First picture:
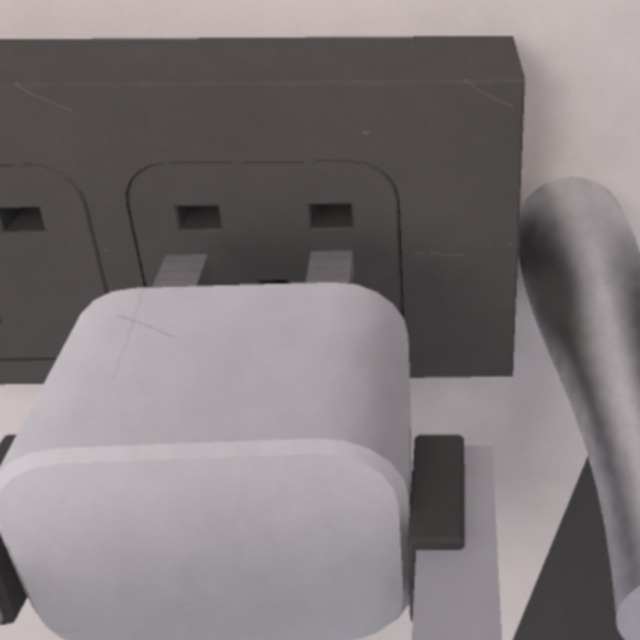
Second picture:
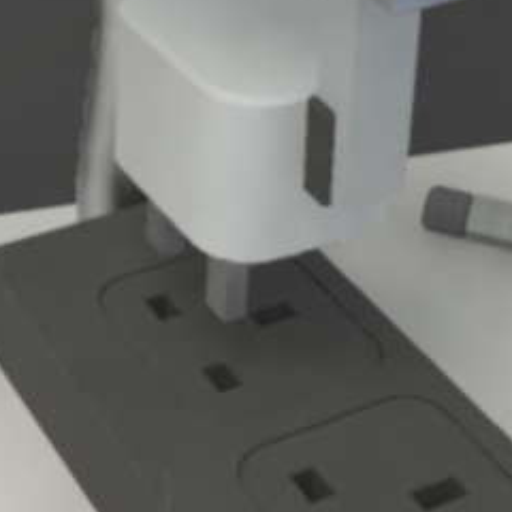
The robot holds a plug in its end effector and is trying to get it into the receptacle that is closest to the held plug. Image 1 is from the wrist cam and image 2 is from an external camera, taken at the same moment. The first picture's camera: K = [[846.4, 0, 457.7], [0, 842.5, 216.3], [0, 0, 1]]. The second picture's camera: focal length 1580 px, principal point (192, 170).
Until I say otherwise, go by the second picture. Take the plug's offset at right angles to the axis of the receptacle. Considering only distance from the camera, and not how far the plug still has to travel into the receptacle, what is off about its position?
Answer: It is too far from the camera
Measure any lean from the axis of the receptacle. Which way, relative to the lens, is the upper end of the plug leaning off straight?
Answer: Away from the lens
